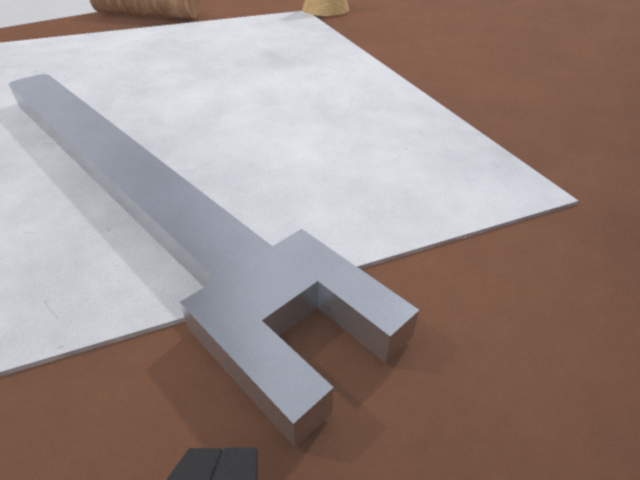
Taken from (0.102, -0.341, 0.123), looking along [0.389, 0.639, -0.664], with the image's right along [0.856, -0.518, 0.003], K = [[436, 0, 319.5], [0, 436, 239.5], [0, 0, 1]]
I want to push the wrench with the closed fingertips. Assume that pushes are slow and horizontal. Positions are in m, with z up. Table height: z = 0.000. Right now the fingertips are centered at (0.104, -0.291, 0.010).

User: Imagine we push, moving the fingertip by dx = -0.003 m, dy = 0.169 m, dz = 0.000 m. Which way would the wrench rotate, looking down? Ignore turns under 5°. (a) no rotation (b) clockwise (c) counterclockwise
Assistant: a

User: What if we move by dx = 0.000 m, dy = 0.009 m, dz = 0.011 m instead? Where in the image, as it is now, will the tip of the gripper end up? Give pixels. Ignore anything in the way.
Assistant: (203, 416)

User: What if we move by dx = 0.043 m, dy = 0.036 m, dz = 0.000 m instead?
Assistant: (301, 300)

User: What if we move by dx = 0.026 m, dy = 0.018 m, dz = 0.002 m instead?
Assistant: (280, 359)

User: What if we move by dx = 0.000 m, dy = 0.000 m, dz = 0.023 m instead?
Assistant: (207, 421)

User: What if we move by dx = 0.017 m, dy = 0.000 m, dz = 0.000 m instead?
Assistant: (283, 430)
